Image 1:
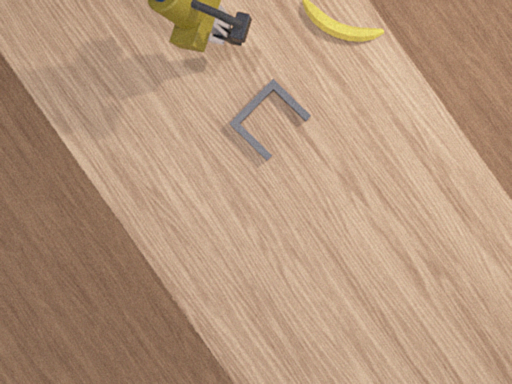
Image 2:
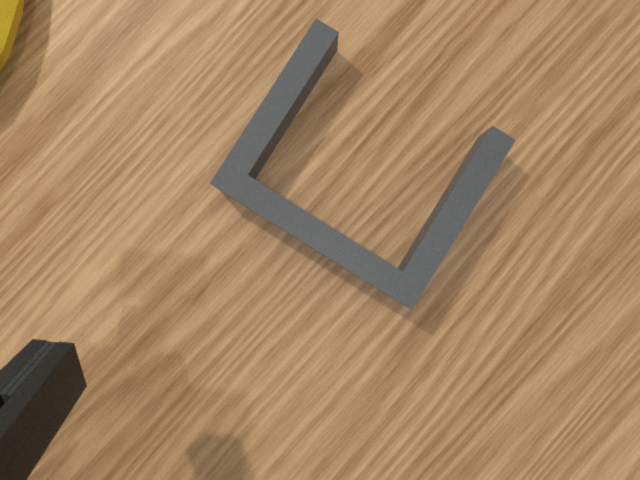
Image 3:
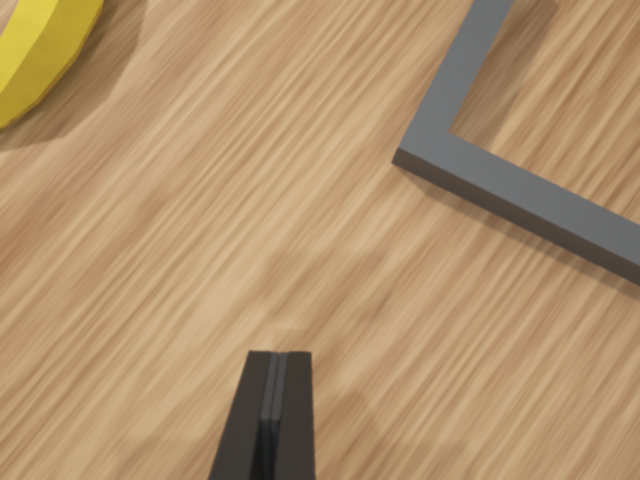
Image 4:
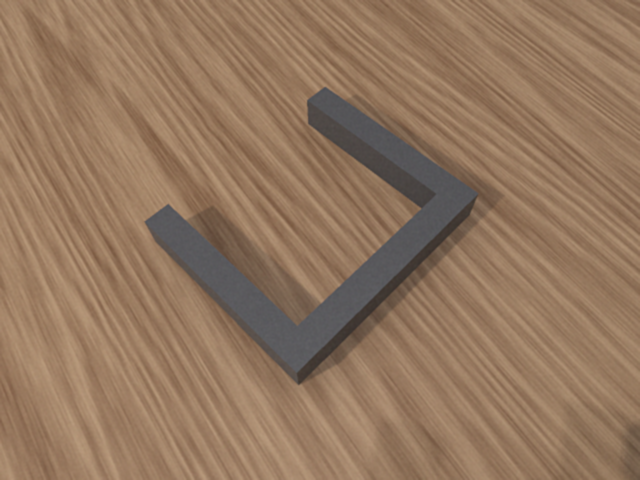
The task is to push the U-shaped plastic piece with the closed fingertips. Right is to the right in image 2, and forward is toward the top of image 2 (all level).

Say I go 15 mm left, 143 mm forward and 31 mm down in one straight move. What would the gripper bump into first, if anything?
Nothing
